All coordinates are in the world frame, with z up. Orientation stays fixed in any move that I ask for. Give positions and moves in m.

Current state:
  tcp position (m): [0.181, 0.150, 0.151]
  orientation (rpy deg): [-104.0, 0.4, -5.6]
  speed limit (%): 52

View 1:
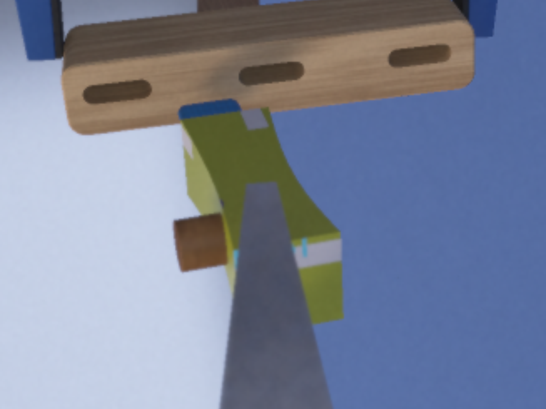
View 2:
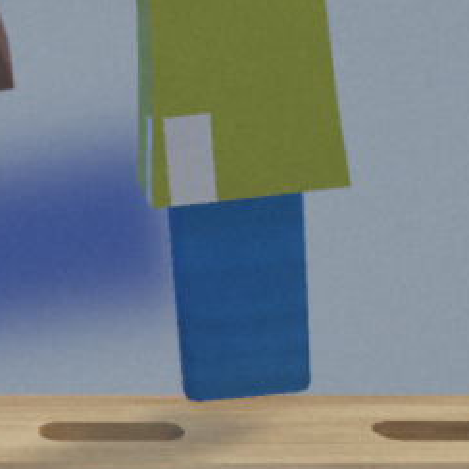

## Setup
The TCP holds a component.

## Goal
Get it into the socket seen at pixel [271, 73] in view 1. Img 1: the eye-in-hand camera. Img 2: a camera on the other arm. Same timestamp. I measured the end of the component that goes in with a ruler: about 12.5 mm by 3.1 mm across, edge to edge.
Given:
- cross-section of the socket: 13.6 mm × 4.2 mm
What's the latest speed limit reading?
52%
